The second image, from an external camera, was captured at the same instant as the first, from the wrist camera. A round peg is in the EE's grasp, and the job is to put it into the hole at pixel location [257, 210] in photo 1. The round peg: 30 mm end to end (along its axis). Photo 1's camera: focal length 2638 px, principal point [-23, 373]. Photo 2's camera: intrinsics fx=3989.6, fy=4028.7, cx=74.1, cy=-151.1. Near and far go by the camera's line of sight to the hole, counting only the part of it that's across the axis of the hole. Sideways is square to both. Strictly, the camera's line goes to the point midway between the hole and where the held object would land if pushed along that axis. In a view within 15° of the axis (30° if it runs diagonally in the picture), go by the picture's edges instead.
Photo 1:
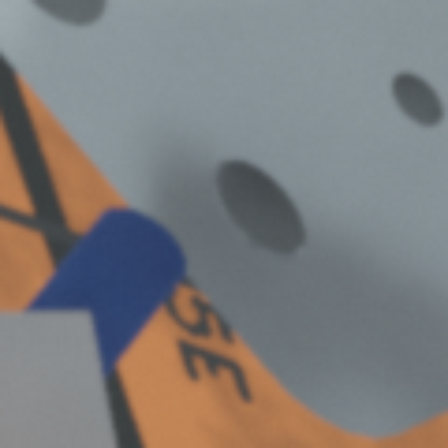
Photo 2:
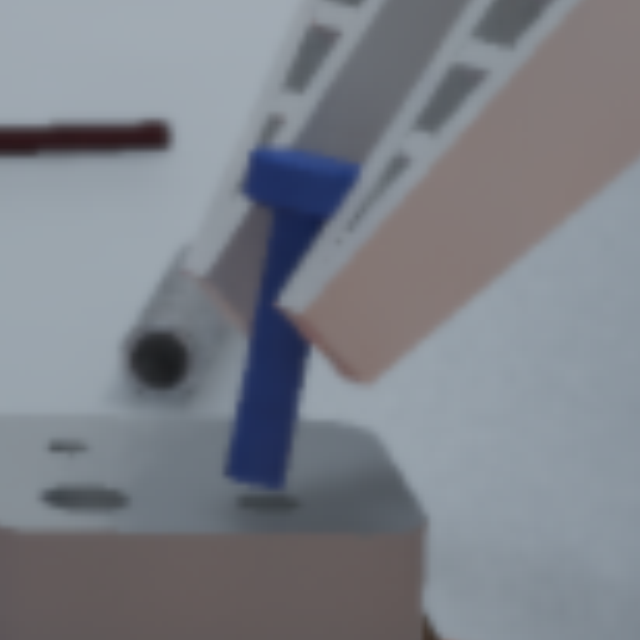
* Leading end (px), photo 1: [142, 246]
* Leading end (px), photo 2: [254, 480]
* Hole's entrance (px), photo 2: [268, 501]
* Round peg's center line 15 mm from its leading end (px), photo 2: [285, 318]
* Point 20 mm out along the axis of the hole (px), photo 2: [278, 288]
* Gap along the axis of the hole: 4 mm
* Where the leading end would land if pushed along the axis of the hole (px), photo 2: [252, 518]
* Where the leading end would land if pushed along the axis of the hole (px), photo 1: [185, 208]
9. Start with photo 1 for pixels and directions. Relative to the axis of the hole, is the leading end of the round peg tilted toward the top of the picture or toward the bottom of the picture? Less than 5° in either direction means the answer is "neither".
Up
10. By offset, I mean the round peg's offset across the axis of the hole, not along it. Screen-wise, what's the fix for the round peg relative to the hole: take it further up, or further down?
Take it further down on the screen.
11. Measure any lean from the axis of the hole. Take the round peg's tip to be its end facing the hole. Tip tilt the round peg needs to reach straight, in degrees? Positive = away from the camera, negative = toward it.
-4°
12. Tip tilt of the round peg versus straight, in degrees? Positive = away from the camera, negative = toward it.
+4°
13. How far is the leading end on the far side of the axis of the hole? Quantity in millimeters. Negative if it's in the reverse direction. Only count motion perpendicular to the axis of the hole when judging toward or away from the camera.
5
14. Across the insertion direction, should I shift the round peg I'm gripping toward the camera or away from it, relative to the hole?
I should shift it toward the camera.
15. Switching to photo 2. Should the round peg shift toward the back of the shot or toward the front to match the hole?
Toward the back
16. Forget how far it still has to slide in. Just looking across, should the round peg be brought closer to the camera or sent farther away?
farther away
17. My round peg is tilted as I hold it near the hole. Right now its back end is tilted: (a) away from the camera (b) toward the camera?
a
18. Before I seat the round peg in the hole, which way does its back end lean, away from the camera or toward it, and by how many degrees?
Away from the camera, by 6 degrees.
